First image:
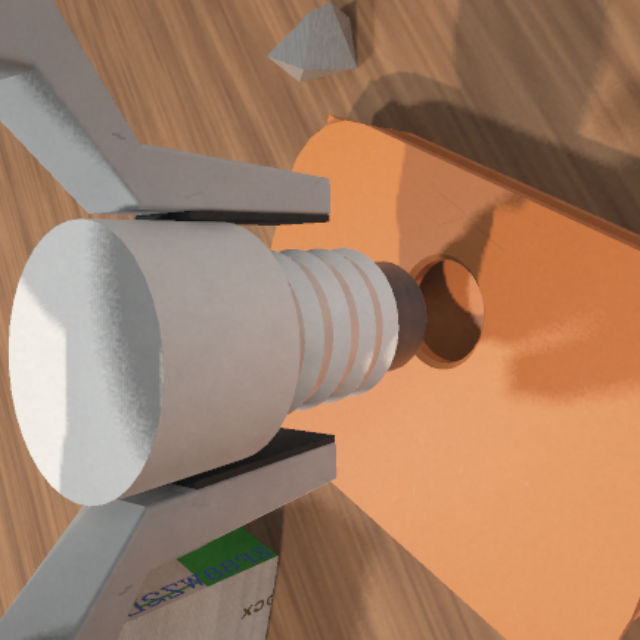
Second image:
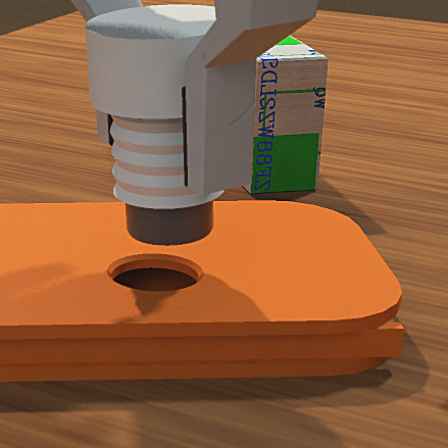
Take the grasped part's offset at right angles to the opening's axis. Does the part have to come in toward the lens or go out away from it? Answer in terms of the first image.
in
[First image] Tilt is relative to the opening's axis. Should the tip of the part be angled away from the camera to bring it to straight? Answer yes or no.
no
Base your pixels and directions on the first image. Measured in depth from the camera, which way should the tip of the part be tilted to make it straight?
Toward the camera
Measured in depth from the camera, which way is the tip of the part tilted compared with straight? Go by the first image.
Away from the camera
